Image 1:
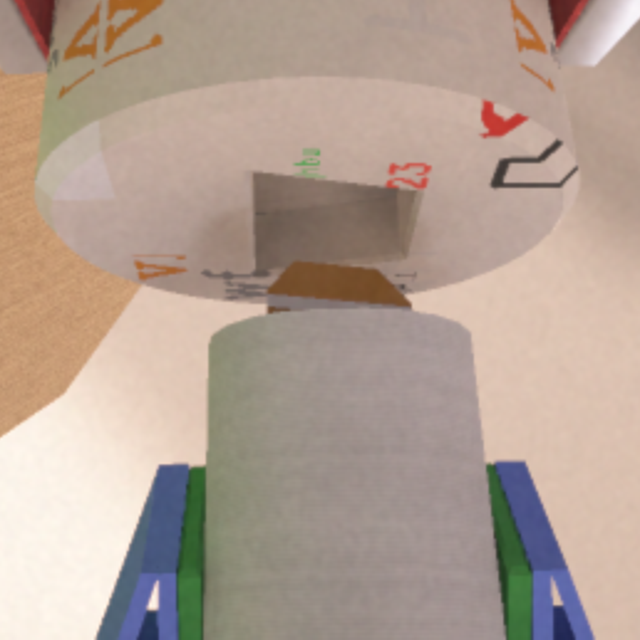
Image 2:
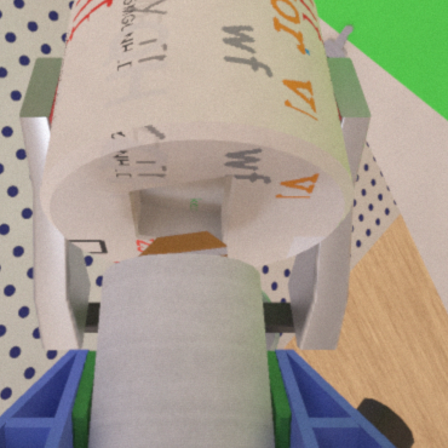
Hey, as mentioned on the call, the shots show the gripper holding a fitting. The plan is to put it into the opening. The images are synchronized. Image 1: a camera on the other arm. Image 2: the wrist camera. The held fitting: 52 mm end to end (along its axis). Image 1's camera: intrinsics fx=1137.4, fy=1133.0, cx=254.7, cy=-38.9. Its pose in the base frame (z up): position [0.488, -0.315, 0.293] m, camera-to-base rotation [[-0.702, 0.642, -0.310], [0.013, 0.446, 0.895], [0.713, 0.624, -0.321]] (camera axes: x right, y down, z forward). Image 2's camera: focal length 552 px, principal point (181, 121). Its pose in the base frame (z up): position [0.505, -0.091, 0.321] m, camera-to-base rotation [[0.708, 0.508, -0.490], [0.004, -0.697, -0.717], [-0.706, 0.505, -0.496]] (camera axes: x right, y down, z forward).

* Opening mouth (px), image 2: (181, 216)
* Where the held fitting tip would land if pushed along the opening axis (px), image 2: (181, 216)
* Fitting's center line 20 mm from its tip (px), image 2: (181, 360)
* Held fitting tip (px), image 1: (333, 285)
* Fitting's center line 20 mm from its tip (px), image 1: (342, 476)
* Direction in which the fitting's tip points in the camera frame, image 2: [0.00, -0.81, 0.59]
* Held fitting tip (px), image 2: (181, 249)

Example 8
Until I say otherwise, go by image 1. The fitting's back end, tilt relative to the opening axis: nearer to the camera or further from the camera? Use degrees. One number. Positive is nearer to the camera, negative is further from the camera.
0
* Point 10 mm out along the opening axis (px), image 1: (335, 314)
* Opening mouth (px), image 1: (331, 228)
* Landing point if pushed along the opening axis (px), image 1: (331, 228)
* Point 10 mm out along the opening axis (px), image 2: (181, 265)
